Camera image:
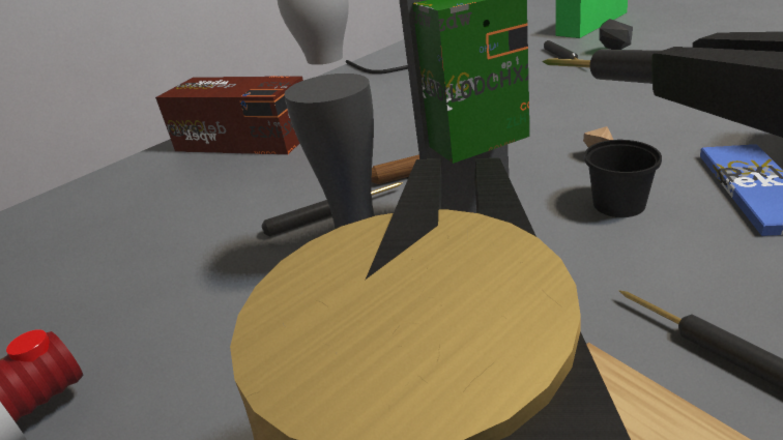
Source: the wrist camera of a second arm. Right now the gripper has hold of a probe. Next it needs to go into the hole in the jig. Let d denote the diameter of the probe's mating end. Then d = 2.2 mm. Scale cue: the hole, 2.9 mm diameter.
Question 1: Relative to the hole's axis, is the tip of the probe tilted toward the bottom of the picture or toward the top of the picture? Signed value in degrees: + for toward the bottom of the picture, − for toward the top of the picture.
10

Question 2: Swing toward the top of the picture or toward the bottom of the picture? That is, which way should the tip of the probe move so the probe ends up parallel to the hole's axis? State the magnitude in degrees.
up, 10°

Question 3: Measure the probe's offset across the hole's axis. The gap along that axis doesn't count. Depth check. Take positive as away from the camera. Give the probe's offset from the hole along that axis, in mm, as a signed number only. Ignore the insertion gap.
+5

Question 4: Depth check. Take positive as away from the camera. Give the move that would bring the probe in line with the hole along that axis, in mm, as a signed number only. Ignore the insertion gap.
-5

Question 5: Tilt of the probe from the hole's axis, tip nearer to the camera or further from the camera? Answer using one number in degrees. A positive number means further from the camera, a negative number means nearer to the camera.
4

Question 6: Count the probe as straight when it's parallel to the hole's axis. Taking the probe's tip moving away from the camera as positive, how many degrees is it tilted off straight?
4°
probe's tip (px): x=542, y=61
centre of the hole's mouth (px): x=486, y=23
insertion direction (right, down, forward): [-0.49, -0.38, 0.78]
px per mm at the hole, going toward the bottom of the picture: 2.9
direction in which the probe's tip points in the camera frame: [-0.47, -0.22, 0.85]
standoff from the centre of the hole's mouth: 29 mm
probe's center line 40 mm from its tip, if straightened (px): x=636, y=93
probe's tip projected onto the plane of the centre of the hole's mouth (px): x=492, y=44
